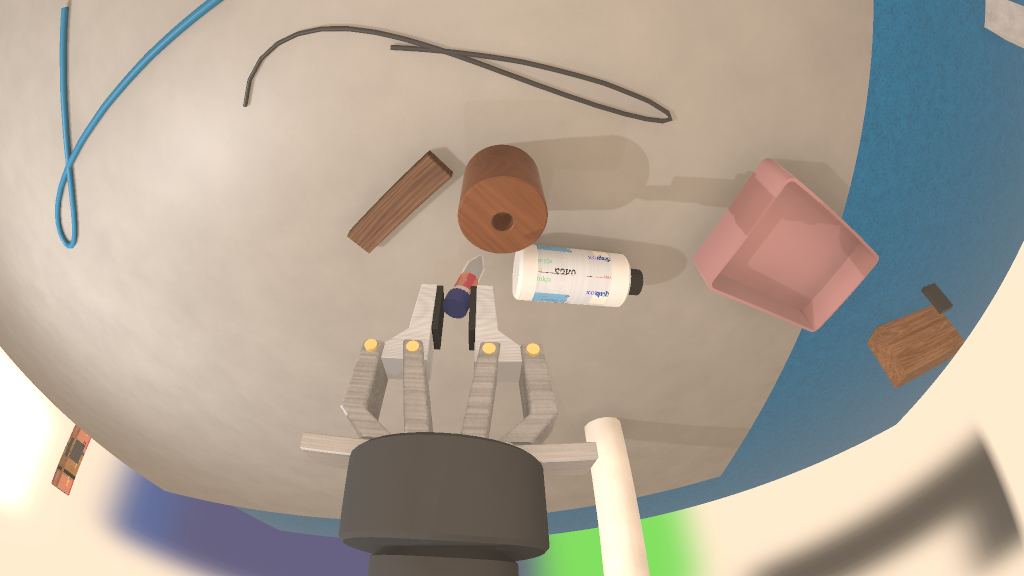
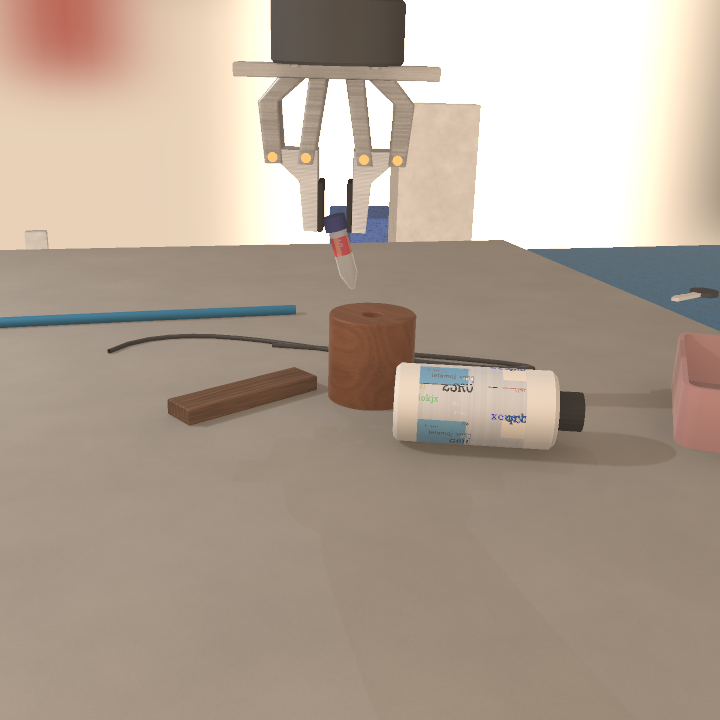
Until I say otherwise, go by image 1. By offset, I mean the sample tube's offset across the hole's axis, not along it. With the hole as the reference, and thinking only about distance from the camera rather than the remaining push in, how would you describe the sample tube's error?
Further from the camera than the target
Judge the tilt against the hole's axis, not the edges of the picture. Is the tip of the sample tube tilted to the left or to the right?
The tip is tilted to the right.
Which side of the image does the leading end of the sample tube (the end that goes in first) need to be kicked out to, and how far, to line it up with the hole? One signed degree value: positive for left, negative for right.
16.0°
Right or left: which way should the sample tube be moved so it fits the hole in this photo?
right
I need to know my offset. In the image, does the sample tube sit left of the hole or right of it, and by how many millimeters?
Left of it, 10.5 mm
